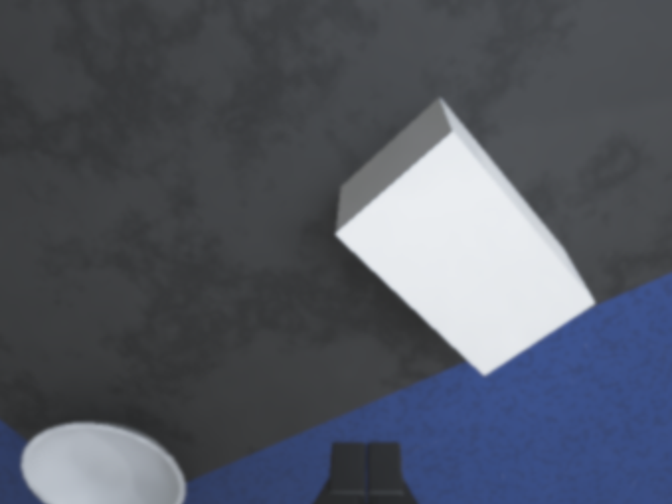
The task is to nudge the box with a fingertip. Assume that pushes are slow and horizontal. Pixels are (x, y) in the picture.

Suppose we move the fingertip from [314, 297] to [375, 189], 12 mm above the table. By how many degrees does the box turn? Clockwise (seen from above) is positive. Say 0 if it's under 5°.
28
